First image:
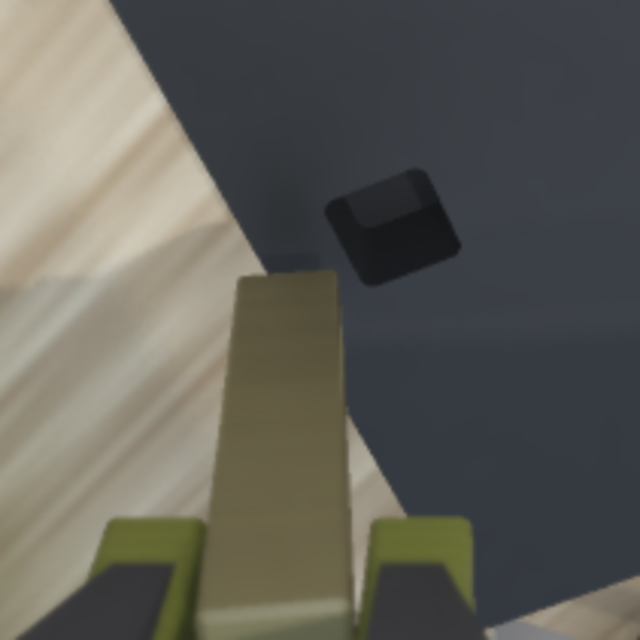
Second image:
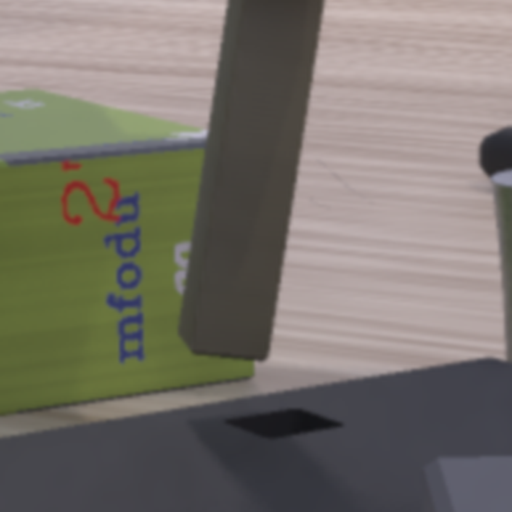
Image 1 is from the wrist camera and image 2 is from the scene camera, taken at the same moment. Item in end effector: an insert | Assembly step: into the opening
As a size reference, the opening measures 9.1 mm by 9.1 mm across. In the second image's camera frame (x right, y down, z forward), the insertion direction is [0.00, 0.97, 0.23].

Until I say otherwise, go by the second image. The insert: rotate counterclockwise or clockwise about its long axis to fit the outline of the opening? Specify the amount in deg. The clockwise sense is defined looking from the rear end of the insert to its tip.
21° counterclockwise
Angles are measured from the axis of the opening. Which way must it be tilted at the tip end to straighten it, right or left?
right
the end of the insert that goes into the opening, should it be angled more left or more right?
right
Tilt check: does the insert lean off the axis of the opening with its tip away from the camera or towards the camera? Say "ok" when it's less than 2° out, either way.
ok
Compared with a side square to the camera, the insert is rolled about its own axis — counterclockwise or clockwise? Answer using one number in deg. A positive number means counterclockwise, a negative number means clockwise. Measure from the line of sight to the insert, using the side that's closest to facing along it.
13
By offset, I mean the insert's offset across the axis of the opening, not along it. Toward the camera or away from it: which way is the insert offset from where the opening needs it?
Away
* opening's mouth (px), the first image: [393, 229]
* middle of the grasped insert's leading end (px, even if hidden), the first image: [291, 316]
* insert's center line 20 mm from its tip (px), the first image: [287, 433]
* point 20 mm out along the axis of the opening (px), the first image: [405, 369]
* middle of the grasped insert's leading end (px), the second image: [221, 350]
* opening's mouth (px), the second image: [283, 423]
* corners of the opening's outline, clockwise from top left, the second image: [218, 420], [297, 407], [349, 425], [269, 439]
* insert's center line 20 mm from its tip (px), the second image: [252, 151]
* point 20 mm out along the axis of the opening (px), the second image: [280, 218]
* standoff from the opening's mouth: 5.6 mm
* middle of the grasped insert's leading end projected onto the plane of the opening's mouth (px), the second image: [223, 405]
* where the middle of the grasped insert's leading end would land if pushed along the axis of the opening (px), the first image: [292, 279]
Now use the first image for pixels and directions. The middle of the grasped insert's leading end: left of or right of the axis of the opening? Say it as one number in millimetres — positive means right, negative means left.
-8.5
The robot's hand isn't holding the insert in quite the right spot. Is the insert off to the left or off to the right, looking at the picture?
It's off to the left.
